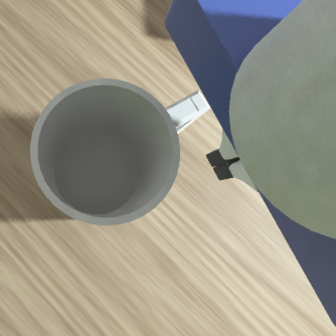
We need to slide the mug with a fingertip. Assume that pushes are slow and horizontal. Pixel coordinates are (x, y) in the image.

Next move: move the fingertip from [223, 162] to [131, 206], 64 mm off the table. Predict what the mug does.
It slides, and turns clockwise by about 35° (seen from above).
